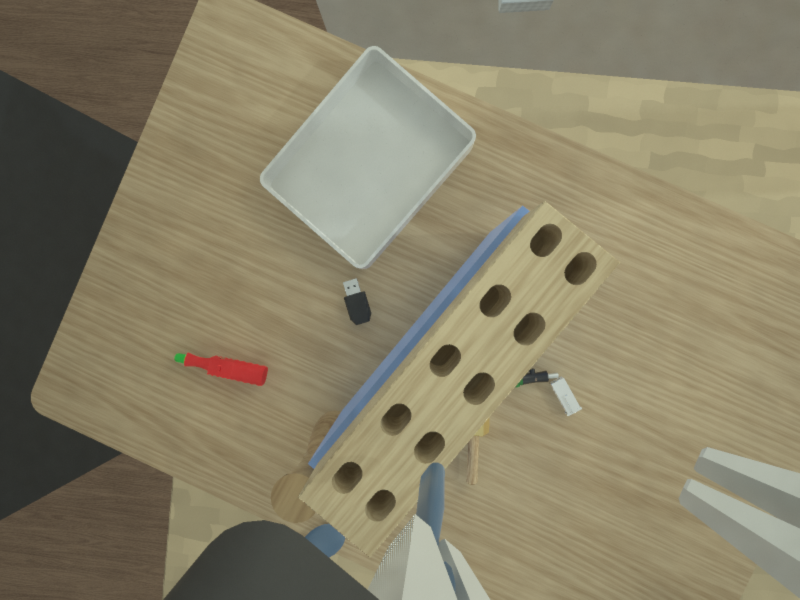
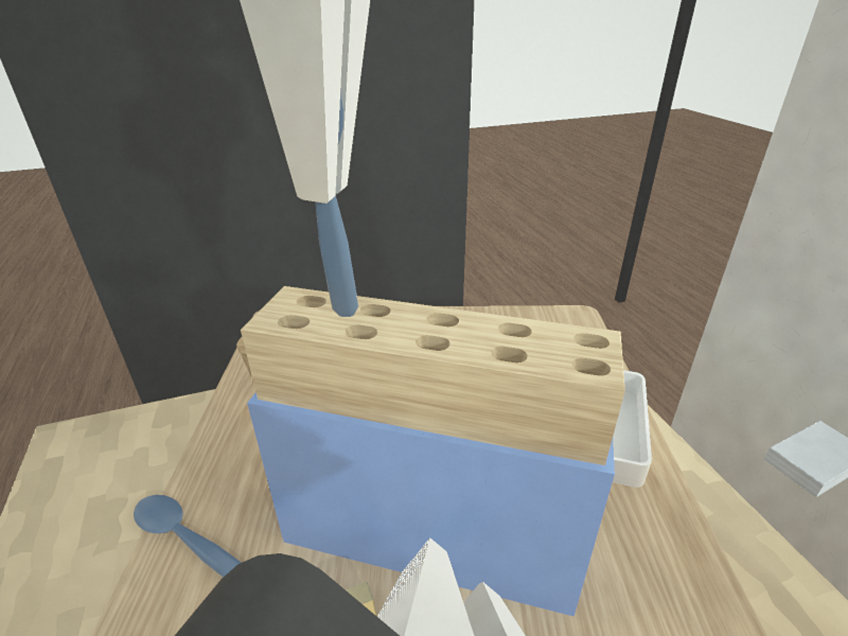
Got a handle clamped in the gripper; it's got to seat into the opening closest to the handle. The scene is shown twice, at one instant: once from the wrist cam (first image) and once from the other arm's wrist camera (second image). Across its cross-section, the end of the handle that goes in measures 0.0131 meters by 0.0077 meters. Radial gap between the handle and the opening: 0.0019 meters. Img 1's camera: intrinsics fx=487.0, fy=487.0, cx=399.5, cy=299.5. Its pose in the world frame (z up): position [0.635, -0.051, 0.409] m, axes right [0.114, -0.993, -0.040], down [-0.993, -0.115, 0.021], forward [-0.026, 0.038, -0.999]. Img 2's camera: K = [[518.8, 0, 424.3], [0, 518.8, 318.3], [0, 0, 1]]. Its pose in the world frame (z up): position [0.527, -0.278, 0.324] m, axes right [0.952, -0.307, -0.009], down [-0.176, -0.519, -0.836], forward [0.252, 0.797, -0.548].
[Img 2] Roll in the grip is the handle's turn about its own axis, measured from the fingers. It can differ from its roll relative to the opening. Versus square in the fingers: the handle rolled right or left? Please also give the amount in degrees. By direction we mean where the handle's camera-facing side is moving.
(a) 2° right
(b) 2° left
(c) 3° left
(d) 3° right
d
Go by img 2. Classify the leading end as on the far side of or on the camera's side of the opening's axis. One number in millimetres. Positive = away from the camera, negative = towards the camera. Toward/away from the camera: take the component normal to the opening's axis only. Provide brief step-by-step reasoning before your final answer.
Img 2: leading end at (346, 314), opening at (361, 331)
Img 1: leading end at (432, 471), opening at (429, 447)
Let g be the gap along the axis, d the offset away from img 2's camera, and s the offset to the right in img 2
s ≈ -6.2 mm
In img 2 it looks 9.1 mm out along the axis: 0.83 g + 0.56 d + 0.01 s = 9.1
In img 1 it looks 0.8 mm across the axis (right is positive): -0.95 d + 0.31 s = 0.8
Solving: g = 13.0 mm, d = -2.9 mm
=> -2.9
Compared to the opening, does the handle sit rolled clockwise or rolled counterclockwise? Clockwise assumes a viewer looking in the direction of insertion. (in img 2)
Counterclockwise
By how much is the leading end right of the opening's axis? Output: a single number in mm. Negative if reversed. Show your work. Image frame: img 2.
Leading end at (346, 314), opening at (361, 331)
Gap along the axis ≈ 13.1 mm
Pushed straight in, it lands at (348, 336)
Its miss has a component of 12.5 px left
Scale that way ≈ 2.02 px/mm
Offset = 12.5 / 2.02 = 6.2 mm
=> -6.2
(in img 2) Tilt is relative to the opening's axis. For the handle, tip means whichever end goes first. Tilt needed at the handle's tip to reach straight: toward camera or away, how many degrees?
Away, 2°
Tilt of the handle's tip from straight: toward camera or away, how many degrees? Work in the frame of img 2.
Toward, 2°
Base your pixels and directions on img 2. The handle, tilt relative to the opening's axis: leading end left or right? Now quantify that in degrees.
Right, 3°
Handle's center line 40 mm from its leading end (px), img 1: (429, 516)
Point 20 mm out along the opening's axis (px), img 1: (430, 462)
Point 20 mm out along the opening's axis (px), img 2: (357, 297)
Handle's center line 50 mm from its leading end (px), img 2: (328, 215)
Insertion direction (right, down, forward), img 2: [0.01, 0.84, 0.55]
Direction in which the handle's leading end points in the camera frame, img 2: [0.08, 0.85, 0.52]
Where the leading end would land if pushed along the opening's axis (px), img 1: (431, 461)
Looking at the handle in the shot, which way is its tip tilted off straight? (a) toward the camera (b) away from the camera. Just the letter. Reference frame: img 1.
a
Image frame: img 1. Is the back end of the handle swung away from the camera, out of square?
Yes
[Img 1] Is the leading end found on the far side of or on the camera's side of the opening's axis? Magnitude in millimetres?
Far side, 6.8 mm
